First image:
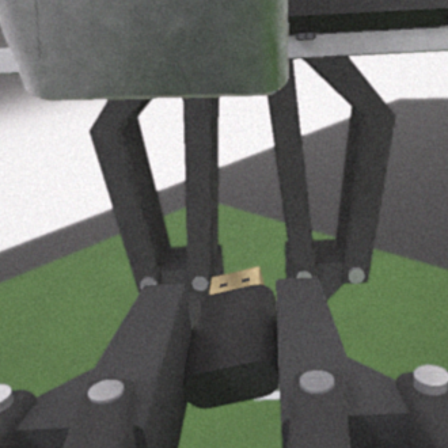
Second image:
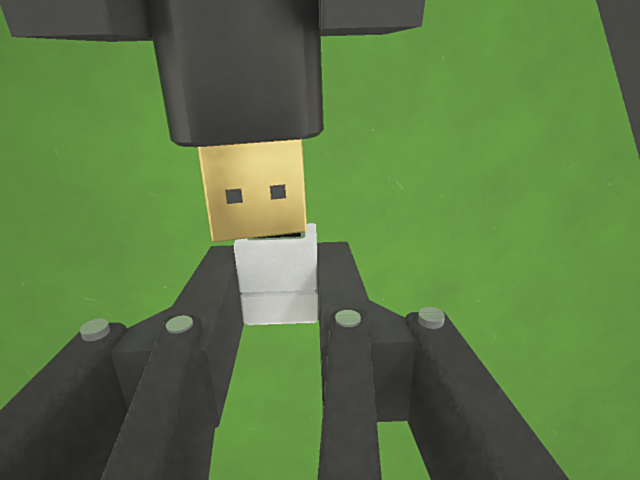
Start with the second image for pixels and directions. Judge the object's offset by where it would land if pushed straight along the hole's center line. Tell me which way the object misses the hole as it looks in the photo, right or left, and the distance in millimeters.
Left, 2.9 millimeters
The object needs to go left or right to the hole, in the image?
Right
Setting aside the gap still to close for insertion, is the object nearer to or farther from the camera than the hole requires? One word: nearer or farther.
nearer
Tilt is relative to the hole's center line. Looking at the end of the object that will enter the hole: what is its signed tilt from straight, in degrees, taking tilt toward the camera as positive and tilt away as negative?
2°
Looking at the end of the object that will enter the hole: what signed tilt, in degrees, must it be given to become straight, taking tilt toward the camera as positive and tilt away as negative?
-2°
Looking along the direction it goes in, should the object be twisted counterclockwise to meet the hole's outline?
No.
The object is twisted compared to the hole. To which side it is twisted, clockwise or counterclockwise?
Counterclockwise
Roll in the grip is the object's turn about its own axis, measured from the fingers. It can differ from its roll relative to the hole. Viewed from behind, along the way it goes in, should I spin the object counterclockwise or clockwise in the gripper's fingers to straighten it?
clockwise
